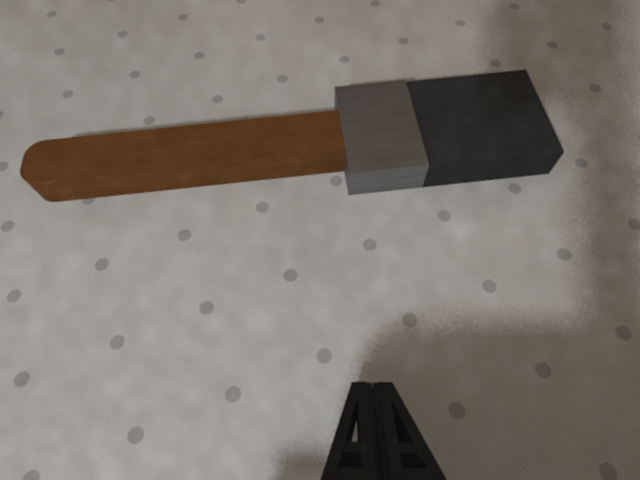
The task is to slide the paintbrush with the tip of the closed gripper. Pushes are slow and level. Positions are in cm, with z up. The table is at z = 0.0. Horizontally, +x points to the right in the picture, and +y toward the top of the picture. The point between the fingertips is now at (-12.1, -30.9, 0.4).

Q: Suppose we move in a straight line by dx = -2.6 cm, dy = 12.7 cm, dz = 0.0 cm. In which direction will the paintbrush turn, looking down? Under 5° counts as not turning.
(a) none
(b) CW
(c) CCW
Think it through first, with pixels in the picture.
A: The push goes from (371, 391) to (290, 63).
In the picture, it goes mostly up.
The center of mass is at (331, 141).
The push's line passes left of the center of mass.
Pushing up, left of the center of mass, turns it clockwise.
Answer: b

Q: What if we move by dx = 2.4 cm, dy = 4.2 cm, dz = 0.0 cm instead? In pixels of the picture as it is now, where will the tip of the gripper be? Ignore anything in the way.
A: (442, 250)

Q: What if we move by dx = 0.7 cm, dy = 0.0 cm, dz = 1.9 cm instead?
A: (408, 376)

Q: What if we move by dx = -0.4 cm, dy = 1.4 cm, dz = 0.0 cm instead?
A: (356, 340)
